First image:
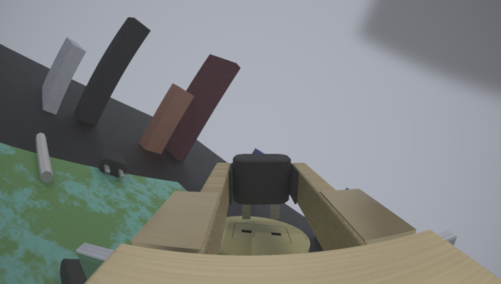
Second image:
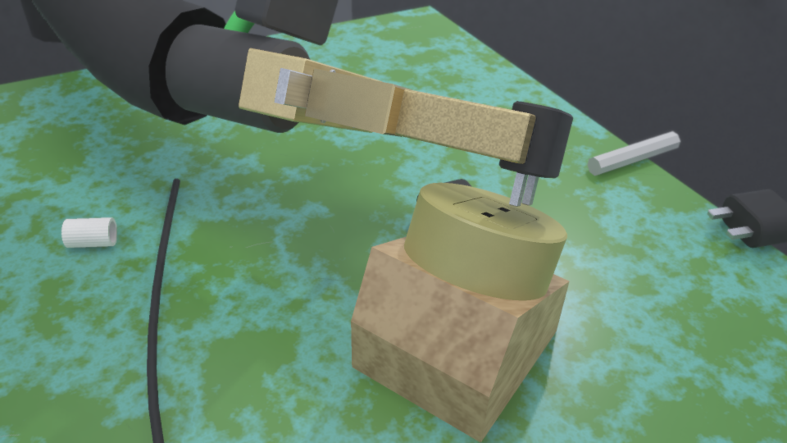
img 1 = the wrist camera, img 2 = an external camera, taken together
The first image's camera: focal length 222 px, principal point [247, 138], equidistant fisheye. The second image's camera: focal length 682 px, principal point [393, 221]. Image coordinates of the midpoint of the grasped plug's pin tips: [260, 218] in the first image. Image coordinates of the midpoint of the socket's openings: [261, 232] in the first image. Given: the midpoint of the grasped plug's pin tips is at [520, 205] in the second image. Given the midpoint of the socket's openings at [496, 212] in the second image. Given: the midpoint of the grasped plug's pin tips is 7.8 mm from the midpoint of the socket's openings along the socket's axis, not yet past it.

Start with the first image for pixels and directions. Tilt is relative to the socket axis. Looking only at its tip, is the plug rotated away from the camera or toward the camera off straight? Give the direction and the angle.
Away from the camera, 7.5°

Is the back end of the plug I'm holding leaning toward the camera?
Yes.

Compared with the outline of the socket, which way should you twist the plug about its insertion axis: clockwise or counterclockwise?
Twist it clockwise.

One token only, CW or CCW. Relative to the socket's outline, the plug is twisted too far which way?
CCW

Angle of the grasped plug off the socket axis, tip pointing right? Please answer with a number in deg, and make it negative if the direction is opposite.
5.1

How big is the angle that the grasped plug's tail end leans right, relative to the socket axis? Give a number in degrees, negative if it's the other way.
-5.1

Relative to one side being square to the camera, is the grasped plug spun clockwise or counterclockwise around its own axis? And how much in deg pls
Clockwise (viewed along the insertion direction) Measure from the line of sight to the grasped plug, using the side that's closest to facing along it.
counterclockwise, 4.1°

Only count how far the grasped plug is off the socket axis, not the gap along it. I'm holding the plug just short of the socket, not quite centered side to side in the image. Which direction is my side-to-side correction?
Rightward.

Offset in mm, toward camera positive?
-10.5 mm
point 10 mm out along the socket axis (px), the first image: [263, 220]
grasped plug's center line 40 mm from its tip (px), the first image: [261, 168]
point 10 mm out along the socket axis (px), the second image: [502, 193]
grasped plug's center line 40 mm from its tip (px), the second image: [540, 126]
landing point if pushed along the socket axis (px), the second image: [515, 219]
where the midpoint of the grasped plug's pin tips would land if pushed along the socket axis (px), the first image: [259, 227]

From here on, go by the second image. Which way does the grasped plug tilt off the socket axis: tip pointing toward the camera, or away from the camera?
toward
